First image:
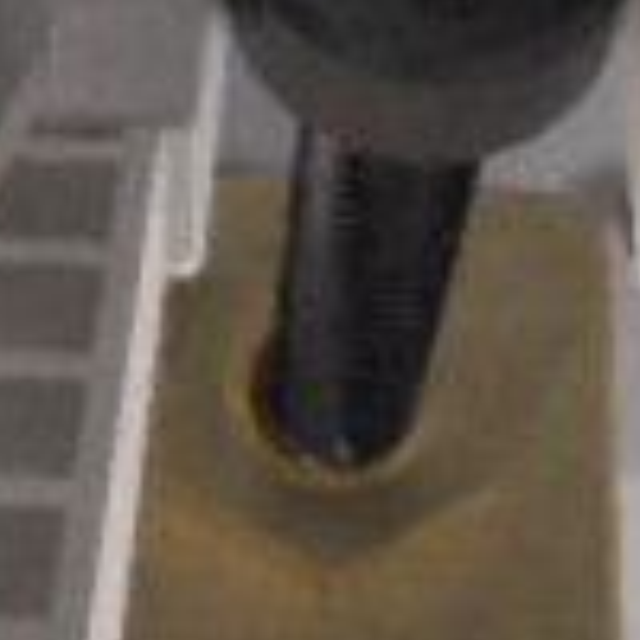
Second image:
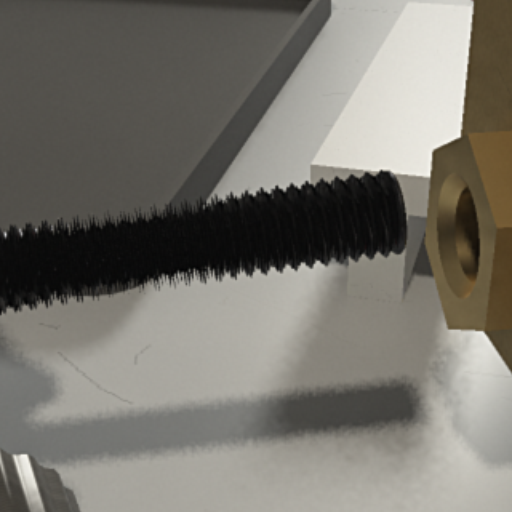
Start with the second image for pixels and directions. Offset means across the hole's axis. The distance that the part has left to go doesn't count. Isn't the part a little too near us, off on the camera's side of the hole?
Yes
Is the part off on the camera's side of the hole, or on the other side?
the camera's side
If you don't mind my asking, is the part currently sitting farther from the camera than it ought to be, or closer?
closer
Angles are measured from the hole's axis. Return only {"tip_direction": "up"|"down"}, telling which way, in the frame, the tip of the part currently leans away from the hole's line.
{"tip_direction": "up"}
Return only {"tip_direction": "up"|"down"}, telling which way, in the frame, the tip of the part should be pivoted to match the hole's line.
{"tip_direction": "down"}
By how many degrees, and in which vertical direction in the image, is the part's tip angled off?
4.2° up
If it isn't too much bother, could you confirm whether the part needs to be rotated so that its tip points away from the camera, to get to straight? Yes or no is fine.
Yes
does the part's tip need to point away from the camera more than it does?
yes
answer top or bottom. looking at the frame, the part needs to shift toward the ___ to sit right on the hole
bottom
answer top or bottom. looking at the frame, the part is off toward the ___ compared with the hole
top
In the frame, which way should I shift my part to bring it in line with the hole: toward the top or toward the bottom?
bottom
